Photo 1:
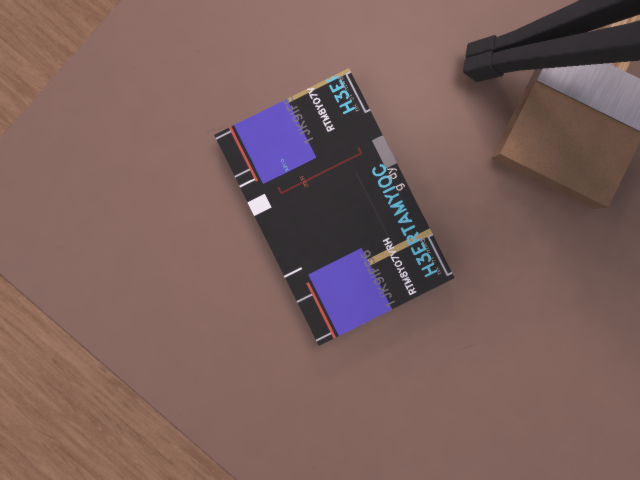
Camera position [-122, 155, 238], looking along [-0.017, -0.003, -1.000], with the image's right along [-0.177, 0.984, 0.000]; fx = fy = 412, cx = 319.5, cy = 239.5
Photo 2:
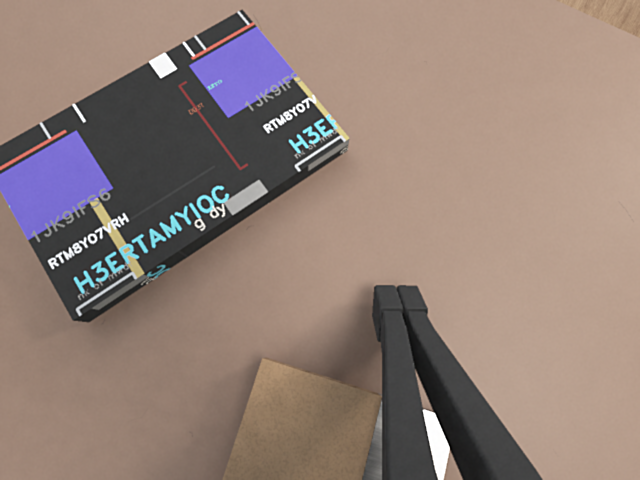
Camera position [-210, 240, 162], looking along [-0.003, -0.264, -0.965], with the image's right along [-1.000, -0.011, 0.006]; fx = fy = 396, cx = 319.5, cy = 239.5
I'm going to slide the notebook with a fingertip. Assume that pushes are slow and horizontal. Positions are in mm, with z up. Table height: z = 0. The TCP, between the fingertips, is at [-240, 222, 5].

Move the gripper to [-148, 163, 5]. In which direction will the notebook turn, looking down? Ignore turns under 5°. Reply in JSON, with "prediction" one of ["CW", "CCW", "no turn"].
{"prediction": "no turn"}

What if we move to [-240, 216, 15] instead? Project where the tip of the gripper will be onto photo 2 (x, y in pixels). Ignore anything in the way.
[398, 281]

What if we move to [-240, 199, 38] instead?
[410, 221]
